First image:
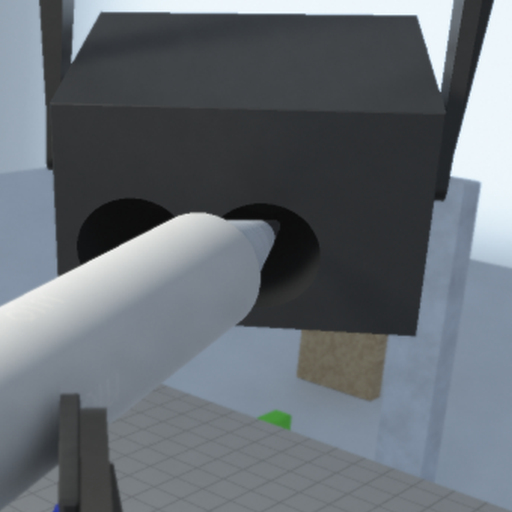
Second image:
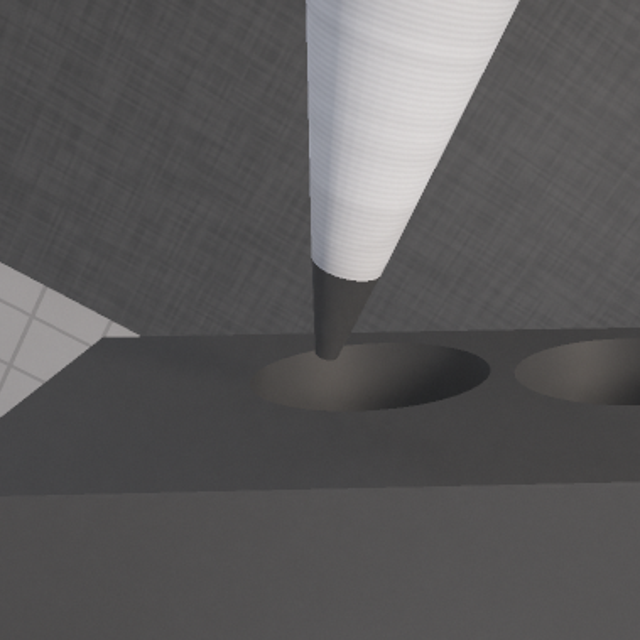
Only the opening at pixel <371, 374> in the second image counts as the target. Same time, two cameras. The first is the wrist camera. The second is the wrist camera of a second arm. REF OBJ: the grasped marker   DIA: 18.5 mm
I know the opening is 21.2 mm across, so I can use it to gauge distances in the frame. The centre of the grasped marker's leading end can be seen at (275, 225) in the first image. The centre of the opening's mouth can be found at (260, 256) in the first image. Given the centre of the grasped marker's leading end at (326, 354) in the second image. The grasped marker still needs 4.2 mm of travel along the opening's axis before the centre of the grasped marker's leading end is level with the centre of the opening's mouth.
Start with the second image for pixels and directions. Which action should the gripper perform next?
Tilt the grasped marker's back end 16 deg left and 15 deg to the far side, pivoting on its leading end. Shift the grasped marker 3.7 mm right and 7.8 mm to the far side. Then push it straight in.
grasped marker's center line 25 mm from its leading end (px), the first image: (222, 259)
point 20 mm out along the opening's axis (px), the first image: (256, 310)
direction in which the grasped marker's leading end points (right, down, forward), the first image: [0.48, -0.28, 0.83]
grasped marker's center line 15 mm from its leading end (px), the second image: (364, 186)
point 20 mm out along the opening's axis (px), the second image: (352, 144)
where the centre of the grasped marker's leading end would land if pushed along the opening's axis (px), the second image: (331, 403)
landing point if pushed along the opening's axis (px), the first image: (275, 215)
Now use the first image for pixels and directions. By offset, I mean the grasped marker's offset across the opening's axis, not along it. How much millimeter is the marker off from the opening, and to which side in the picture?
2.2 mm to the right
